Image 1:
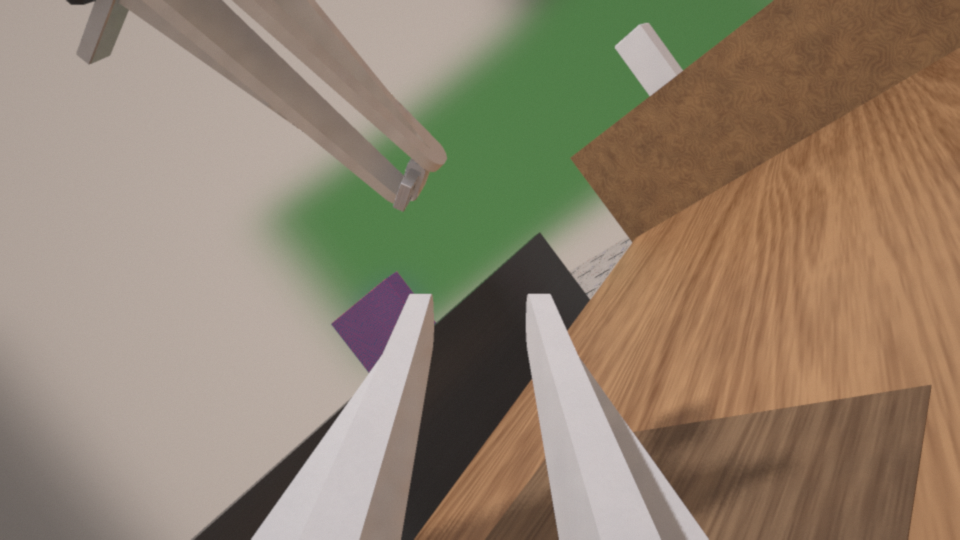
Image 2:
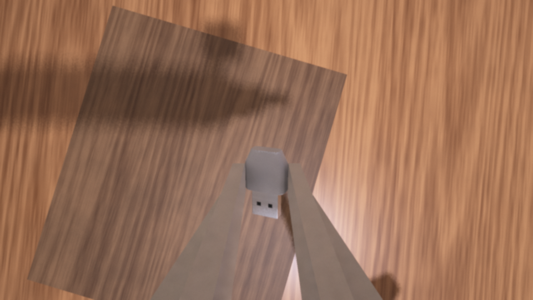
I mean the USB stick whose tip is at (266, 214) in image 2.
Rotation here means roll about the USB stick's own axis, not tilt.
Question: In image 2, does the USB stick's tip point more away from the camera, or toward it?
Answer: Away
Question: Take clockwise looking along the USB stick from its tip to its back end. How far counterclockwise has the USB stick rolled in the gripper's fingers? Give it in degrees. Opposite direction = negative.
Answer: 22.6
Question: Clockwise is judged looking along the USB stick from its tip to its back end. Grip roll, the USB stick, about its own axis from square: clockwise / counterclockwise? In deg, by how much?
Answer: Counterclockwise, 22.6°
